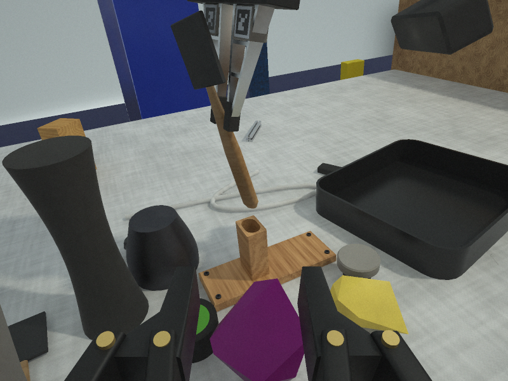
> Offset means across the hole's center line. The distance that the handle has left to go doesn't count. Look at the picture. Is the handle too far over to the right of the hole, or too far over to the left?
right
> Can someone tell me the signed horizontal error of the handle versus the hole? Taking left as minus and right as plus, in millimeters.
+2.6 mm
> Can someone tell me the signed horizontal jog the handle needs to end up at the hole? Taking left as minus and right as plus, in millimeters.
-2.6 mm
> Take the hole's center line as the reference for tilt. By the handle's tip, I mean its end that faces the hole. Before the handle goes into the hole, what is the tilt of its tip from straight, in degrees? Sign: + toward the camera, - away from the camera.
+7°
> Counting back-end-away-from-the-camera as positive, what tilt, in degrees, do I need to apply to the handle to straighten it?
-7 degrees
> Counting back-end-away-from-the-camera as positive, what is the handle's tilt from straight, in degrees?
7 degrees
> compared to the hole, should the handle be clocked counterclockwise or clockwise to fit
clockwise
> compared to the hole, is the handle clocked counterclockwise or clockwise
counterclockwise
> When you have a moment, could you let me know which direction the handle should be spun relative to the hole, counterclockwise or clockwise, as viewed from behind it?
Clockwise
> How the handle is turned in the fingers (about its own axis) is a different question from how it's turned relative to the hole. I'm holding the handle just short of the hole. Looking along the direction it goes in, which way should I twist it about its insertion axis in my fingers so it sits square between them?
Clockwise
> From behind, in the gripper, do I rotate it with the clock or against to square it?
with
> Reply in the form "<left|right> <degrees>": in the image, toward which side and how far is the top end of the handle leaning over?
left 13
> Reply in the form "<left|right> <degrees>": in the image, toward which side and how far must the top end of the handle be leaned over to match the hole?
right 13
